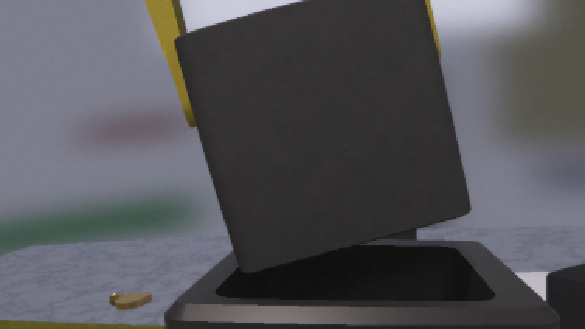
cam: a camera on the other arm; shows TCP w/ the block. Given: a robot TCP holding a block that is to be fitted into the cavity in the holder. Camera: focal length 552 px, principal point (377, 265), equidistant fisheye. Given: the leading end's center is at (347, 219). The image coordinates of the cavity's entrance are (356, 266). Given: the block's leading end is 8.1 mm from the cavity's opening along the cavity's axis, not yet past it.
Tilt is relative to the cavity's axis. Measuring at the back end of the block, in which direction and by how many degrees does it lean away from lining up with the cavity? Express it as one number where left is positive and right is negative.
+15°
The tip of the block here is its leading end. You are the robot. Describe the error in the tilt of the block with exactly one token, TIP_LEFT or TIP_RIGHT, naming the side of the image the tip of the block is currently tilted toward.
TIP_RIGHT
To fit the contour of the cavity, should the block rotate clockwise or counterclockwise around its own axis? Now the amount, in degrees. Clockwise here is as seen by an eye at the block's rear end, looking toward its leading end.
clockwise, 6°
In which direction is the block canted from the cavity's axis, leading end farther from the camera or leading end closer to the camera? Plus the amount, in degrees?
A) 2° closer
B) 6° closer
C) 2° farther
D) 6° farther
D
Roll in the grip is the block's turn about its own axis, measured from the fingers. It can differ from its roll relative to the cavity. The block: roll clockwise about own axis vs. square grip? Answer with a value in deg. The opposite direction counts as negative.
+2
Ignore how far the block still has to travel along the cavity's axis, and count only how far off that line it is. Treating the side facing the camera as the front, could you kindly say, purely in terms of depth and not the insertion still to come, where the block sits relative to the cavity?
Behind it
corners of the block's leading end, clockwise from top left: (256, 223), (423, 179), (477, 213), (238, 278)
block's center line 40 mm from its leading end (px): (306, 58)
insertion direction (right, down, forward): [-0.02, 0.98, 0.22]
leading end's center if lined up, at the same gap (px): (356, 230)
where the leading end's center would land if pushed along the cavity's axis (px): (347, 251)
